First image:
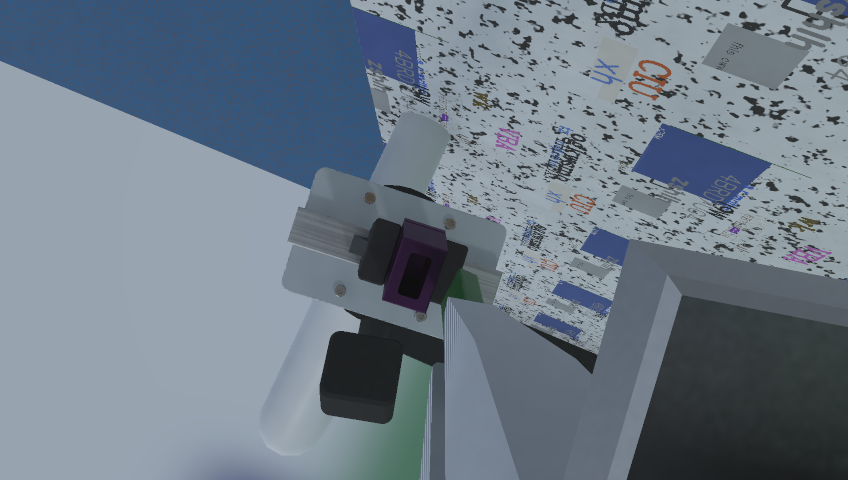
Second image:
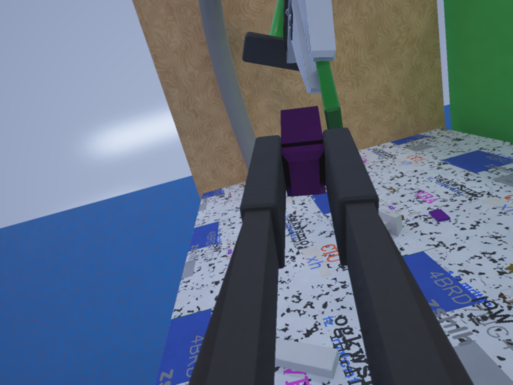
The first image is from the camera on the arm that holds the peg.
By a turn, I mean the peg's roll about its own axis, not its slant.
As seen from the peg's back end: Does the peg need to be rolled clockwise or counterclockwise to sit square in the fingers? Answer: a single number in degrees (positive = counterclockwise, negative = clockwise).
14
